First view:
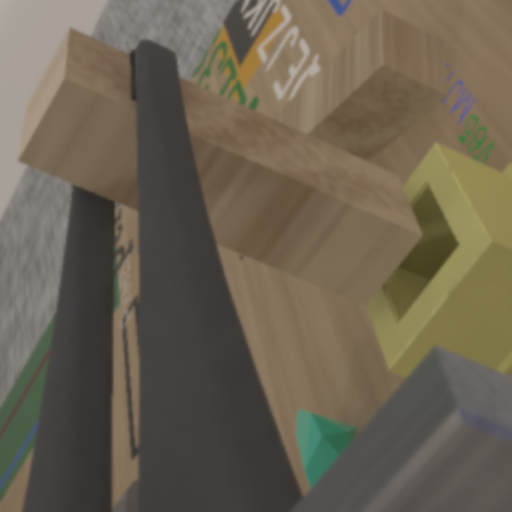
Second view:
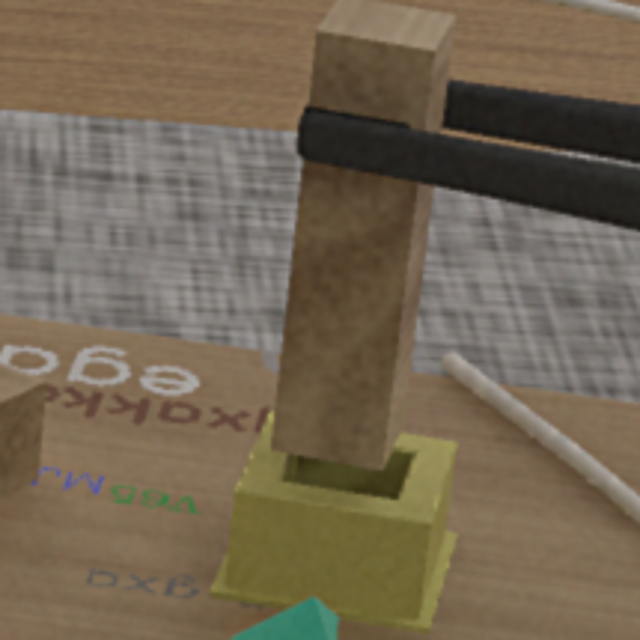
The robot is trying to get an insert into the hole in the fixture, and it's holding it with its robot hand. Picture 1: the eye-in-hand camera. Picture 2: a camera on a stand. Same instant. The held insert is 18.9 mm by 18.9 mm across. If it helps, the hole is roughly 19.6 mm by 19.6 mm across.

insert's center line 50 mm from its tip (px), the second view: (371, 157)
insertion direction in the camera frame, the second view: [-0.12, 0.90, 0.41]

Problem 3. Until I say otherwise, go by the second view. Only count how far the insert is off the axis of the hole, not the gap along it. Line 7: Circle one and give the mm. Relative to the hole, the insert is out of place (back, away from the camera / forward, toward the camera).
Forward, toward the camera, 1.2 mm

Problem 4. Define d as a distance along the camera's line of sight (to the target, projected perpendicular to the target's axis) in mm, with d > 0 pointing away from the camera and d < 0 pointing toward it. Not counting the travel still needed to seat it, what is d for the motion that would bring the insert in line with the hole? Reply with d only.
1.2
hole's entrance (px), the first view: (412, 250)

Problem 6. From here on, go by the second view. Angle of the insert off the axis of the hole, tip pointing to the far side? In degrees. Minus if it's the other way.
0
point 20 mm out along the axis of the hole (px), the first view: (324, 212)
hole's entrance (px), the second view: (348, 464)
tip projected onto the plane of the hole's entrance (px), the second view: (334, 466)
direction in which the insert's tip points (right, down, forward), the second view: [-0.12, 0.90, 0.41]
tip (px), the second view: (337, 437)
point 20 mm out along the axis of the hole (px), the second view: (361, 355)

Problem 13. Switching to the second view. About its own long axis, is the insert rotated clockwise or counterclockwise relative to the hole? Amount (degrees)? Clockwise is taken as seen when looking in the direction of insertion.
clockwise, 3°

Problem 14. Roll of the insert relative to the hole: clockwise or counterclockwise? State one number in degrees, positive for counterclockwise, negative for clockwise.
-3
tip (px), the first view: (382, 239)
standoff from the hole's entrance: 5.3 mm
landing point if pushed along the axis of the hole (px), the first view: (405, 249)
